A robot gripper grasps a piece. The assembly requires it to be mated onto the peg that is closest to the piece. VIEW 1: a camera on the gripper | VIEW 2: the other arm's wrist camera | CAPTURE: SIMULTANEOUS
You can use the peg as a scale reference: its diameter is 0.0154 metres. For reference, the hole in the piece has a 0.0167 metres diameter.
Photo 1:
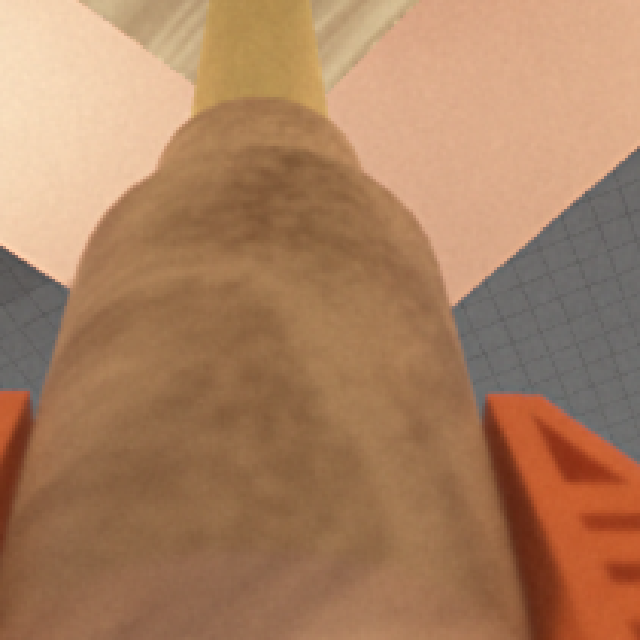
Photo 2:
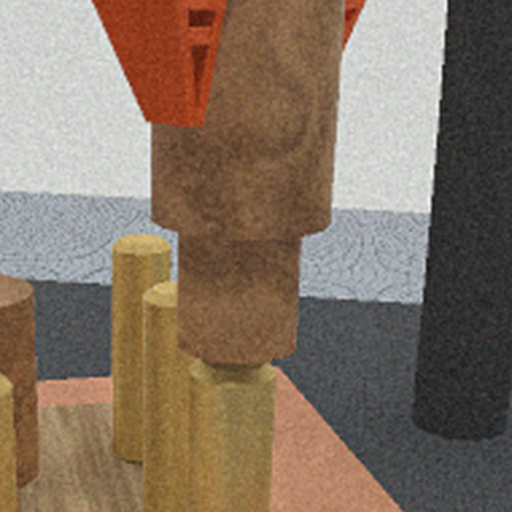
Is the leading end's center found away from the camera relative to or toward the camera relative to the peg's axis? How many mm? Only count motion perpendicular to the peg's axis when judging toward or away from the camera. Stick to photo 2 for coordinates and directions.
0 mm
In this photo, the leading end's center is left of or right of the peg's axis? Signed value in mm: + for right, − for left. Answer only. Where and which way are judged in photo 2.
0
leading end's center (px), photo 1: (258, 193)
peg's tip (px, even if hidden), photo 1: (259, 175)
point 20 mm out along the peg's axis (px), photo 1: (258, 277)
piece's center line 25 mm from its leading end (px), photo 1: (258, 335)
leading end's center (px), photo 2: (236, 344)
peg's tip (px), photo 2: (233, 359)
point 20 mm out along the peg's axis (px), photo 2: (236, 248)
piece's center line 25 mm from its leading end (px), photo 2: (241, 201)
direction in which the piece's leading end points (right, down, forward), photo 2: [-0.03, 0.94, 0.35]
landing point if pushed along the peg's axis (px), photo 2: (235, 360)
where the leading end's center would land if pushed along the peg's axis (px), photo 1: (258, 180)
